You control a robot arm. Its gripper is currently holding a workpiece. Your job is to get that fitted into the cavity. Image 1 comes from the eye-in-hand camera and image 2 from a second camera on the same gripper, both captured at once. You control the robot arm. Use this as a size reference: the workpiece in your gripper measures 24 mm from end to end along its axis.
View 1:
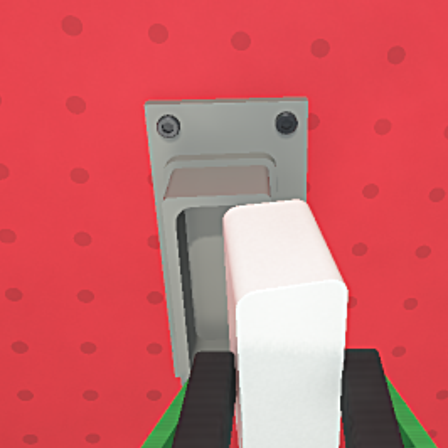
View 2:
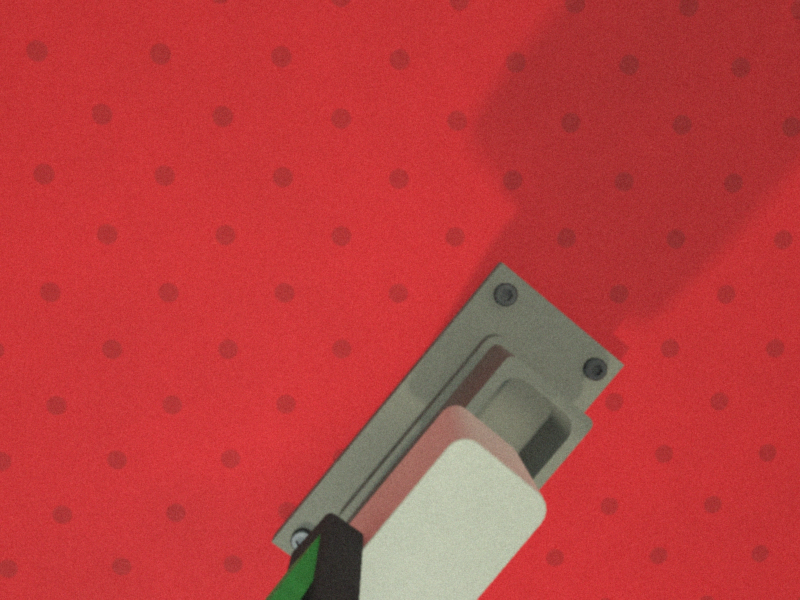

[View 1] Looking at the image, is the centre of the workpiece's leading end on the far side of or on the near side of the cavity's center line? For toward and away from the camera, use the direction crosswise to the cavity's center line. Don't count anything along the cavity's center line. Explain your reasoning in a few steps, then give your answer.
View 1: leading end at [268, 306], cavity at [223, 299]
View 2: leading end at [403, 530], cavity at [467, 491]
Let g be the gap along the axis, d the offset away from view 1's camera, and s the offset to the right in view 1
s ≈ 10.3 mm
In view 1 it looks 1.2 mm out along the axis: 0.66 g + 0.75 d - 0.05 s = 1.2
In view 2 it looks 2.4 mm out along the axis: 0.44 g - 0.42 d - 0.79 s = 2.4
Solving: g = 14.2 mm, d = -10.2 mm
=> Near side
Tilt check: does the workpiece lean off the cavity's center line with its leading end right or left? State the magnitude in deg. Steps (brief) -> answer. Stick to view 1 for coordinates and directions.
Leading end at [268, 306]
20 mm back along its center line: [287, 387]
If it were straight, that would be at [273, 388]
The difference has a component of 14.5 px right
At about 5.75 px/mm, that's 14.5 / 5.75 = 2.5 mm
Its back end leans asin(2.5 / 20) = 7° that way, so its leading end points left
=> 7° left
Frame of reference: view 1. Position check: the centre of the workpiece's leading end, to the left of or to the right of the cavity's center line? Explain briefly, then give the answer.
Leading end at [268, 306], cavity at [223, 299]
Gap along the axis ≈ 14.2 mm
Pushed straight in, it lands at [266, 263]
Its miss has a component of 43.0 px right
Scale that way ≈ 4.15 px/mm
Offset = 43.0 / 4.15 = 10.4 mm
=> Right
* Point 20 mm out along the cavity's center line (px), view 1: [218, 367]
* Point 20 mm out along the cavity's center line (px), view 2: [486, 540]
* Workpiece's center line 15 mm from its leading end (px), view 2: [399, 570]
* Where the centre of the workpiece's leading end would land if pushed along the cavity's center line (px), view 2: [399, 496]
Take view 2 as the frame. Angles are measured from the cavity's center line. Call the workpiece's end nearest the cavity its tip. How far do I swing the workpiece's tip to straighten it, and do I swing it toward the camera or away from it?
6°, toward the camera
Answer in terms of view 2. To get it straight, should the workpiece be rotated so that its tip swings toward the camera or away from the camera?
Toward the camera
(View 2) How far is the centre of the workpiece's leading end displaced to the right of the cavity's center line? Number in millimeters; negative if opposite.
-14.4
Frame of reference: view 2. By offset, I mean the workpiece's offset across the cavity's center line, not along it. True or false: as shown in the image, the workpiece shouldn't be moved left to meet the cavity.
True
